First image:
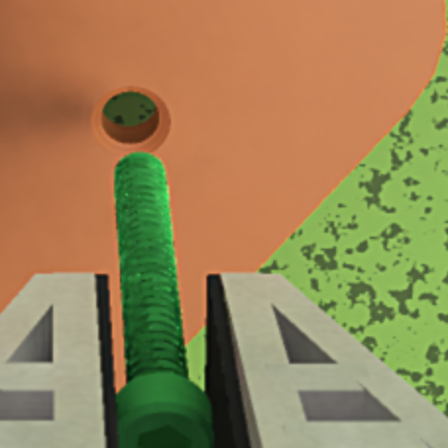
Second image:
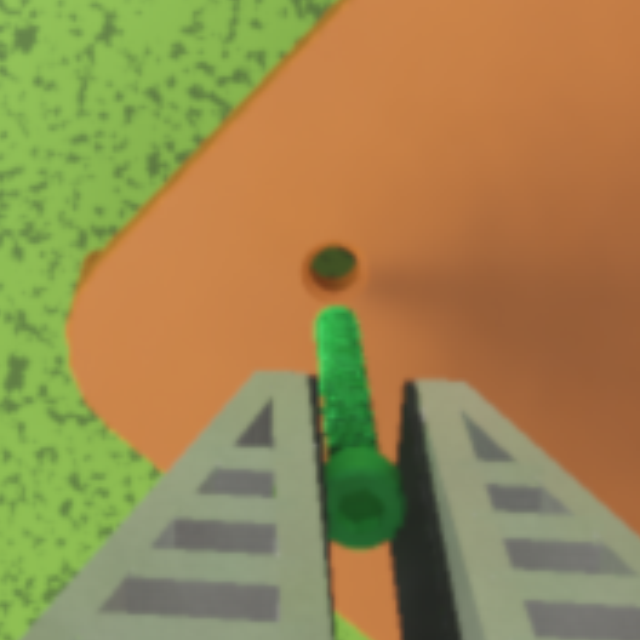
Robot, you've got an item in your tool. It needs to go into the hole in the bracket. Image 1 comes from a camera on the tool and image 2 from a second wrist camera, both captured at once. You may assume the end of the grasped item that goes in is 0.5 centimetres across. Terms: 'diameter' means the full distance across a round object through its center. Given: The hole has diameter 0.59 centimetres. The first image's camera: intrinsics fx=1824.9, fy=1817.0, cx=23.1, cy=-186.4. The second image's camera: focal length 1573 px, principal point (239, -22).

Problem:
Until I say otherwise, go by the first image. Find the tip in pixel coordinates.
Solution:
(139, 173)
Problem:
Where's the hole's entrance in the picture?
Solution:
(130, 122)
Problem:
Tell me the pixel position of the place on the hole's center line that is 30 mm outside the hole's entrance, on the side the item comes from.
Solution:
(145, 287)
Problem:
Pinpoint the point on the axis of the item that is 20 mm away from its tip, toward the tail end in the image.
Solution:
(150, 299)
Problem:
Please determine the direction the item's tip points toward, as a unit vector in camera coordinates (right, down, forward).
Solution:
[0.02, -0.34, 0.94]
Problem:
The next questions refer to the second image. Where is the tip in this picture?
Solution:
(336, 324)
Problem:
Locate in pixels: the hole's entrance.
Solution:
(335, 272)
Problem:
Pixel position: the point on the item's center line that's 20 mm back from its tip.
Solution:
(347, 409)
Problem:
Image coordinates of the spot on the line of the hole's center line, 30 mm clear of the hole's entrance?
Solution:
(350, 399)
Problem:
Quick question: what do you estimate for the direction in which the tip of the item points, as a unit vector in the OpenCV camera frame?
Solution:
[0.01, -0.19, 0.98]
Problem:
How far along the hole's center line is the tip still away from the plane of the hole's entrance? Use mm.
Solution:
12 mm
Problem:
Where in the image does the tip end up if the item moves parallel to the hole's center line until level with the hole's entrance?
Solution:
(331, 279)
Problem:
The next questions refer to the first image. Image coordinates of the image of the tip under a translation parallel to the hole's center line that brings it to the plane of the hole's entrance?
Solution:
(134, 114)
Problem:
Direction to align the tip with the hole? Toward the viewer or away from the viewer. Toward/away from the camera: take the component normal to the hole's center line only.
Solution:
Away
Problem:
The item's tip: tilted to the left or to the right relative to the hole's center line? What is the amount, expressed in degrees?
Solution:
0.2° right
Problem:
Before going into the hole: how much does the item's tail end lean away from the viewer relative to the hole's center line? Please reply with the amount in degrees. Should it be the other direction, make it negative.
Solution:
2.2
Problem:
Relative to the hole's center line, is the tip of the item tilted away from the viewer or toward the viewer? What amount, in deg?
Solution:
2.2° toward
